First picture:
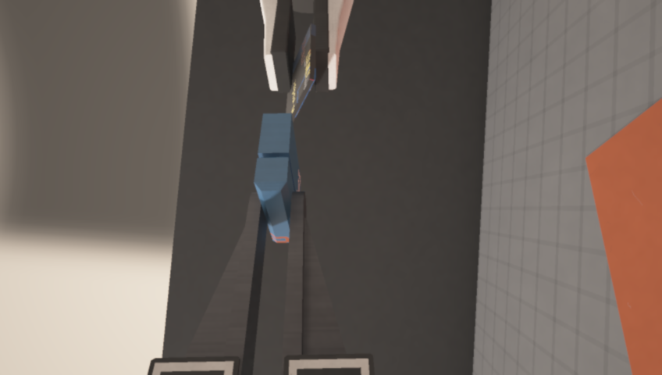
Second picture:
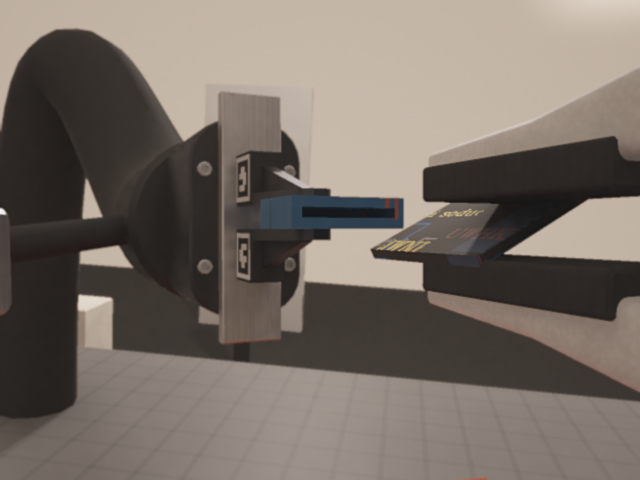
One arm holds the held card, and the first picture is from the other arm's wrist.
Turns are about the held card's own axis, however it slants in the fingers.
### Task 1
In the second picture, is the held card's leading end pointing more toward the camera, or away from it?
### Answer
away

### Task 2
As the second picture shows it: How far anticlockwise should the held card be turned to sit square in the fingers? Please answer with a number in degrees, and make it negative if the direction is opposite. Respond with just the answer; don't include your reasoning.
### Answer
-26

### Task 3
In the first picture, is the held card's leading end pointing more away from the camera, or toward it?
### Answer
toward
